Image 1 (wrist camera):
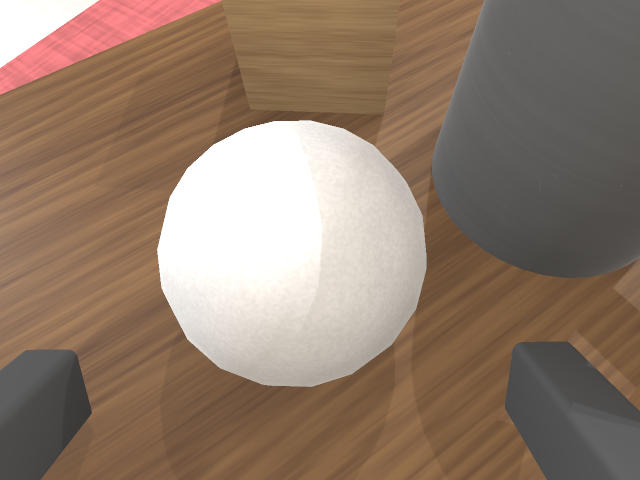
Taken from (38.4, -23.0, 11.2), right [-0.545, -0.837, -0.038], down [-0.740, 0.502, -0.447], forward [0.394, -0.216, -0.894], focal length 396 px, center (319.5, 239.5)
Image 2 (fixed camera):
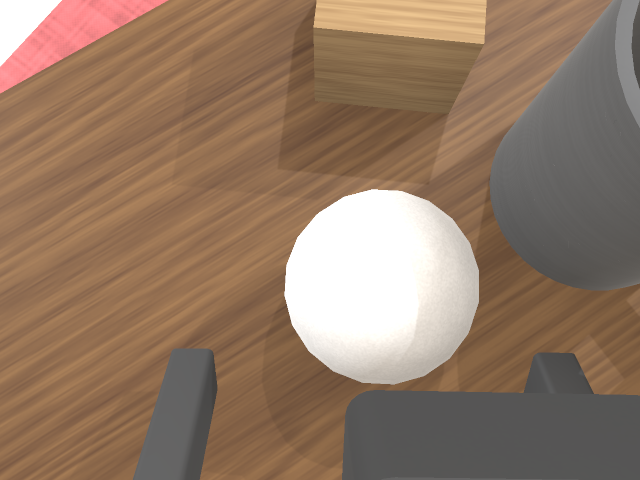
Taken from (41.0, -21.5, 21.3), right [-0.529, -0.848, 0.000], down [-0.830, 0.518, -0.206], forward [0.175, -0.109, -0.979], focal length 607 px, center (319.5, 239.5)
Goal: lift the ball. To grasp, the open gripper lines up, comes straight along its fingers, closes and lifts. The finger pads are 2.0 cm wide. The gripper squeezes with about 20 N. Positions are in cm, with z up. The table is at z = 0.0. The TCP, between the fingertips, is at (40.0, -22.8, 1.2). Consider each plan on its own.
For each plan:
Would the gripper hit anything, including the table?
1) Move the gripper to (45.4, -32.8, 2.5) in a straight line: Yes
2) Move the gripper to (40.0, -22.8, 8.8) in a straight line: No
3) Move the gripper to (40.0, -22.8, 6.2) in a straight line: No
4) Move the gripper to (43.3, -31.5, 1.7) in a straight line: Yes
